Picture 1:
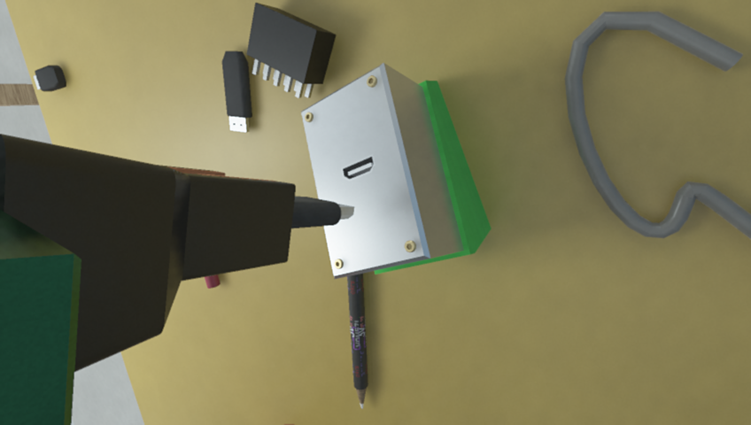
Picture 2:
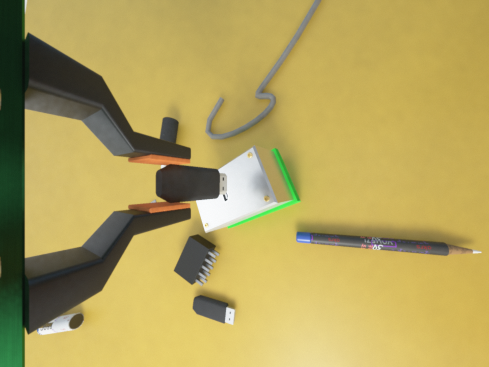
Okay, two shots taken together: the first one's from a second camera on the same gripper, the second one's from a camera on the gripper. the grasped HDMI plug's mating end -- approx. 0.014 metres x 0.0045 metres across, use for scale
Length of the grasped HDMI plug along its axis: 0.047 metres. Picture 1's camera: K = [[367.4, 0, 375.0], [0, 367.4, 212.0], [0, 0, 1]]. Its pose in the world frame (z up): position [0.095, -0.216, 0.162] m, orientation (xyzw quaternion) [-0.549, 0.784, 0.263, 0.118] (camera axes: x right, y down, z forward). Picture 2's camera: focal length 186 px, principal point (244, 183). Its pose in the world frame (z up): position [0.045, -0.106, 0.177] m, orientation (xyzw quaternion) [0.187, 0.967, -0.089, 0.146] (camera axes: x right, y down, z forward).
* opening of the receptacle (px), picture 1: (358, 169)
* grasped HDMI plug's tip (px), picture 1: (337, 210)
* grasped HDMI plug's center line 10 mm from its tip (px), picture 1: (317, 210)
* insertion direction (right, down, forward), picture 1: [0.56, 0.00, 0.83]
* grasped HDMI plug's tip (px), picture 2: (224, 183)
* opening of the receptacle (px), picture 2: (224, 192)
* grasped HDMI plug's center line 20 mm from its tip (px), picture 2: (202, 183)
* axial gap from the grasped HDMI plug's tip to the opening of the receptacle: 16.9 mm
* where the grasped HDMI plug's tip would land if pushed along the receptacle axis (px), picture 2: (239, 183)
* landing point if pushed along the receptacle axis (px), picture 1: (366, 210)
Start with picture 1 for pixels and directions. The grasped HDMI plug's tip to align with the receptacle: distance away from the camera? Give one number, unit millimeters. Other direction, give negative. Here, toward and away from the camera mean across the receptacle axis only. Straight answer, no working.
5.7
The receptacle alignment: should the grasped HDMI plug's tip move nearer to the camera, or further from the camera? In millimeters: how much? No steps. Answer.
5.7 mm further
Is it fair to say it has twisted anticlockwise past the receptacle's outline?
No
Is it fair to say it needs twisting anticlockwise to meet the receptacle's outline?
Yes
